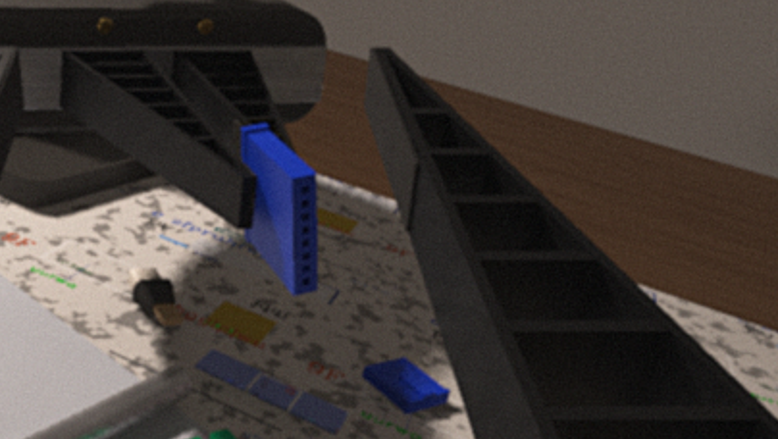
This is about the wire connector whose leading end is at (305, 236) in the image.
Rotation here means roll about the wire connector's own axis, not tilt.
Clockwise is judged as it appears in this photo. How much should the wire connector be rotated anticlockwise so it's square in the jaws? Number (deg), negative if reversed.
-8

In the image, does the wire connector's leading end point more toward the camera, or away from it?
Toward
